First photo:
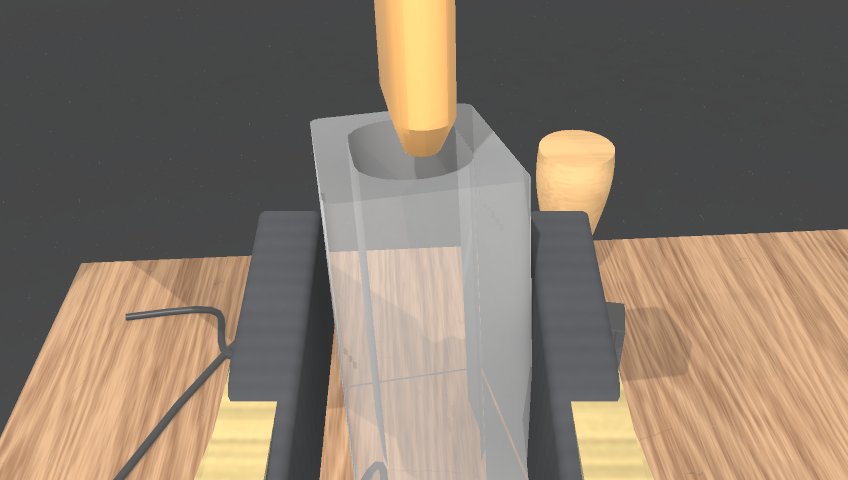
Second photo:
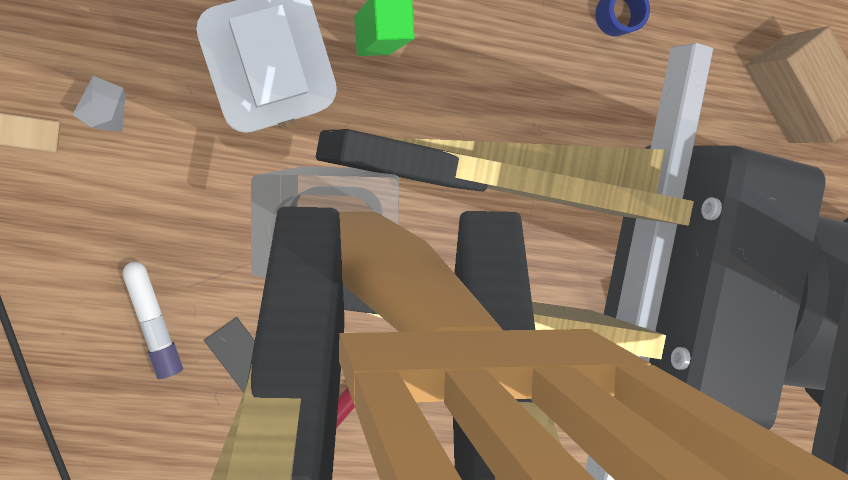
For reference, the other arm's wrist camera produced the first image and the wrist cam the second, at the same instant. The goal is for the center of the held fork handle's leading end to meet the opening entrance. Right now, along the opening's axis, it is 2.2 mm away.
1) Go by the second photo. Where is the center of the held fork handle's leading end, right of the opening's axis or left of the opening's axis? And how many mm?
4.2 mm right

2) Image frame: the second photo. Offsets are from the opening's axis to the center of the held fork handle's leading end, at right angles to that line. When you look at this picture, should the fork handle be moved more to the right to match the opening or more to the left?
left

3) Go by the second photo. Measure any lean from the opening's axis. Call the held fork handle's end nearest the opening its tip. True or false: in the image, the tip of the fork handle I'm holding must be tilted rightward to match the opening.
True

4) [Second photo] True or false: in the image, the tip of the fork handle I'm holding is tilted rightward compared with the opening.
False

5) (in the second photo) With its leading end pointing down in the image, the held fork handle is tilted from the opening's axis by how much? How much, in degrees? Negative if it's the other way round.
0

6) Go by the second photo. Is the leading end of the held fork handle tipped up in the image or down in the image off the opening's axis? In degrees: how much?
0°

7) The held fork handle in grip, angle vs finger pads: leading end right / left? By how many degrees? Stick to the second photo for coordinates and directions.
9° left

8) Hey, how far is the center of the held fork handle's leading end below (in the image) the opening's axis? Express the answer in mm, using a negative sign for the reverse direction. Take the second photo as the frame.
-0.5

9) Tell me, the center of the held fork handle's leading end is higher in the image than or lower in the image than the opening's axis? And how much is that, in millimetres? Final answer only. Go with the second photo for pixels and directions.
0.5 mm higher
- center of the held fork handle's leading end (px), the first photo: (418, 136)
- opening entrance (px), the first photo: (407, 145)
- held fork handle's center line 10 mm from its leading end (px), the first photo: (413, 35)
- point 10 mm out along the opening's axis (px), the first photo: (400, 46)
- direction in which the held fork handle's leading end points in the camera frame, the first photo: [0.03, 0.83, 0.56]
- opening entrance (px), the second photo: (324, 227)
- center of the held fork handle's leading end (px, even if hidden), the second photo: (346, 226)
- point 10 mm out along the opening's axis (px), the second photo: (319, 233)
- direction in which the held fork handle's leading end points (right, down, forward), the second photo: [-0.19, -0.11, 0.98]
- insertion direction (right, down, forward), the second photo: [-0.03, -0.11, 0.99]
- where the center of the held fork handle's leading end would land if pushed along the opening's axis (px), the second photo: (347, 224)
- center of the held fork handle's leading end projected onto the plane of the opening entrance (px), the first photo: (419, 158)
